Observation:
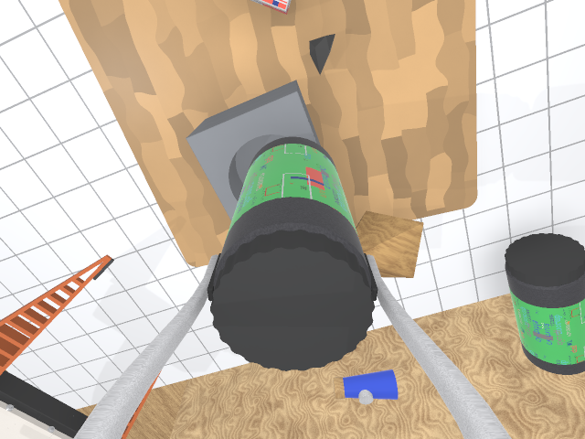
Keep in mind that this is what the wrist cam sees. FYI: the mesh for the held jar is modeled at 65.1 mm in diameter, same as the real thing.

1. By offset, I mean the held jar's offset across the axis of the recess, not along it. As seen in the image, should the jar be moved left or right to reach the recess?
Left
